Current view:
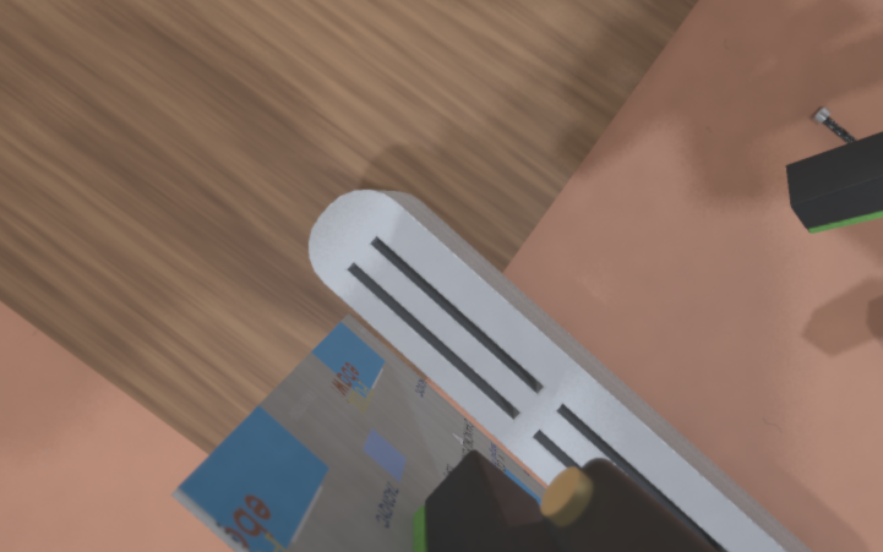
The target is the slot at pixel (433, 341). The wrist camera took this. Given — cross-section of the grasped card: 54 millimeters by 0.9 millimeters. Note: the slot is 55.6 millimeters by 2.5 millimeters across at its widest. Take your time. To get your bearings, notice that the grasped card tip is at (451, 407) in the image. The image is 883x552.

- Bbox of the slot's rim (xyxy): [346, 262, 520, 420]
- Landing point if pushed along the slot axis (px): (461, 362)
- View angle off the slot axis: 12°
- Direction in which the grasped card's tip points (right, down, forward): [0.03, -0.04, 1.00]
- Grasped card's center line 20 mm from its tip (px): (446, 441)

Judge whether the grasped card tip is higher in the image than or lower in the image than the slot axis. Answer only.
Lower

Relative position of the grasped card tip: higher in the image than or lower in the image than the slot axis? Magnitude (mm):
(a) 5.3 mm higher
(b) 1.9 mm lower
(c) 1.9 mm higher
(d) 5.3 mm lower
d

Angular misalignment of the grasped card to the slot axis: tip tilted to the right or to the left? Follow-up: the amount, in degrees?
2° left

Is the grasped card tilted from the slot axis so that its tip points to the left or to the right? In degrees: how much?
2° left
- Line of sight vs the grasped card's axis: 17°

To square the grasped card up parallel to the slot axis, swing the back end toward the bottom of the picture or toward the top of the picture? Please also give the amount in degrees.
1° up
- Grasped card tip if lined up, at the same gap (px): (414, 379)
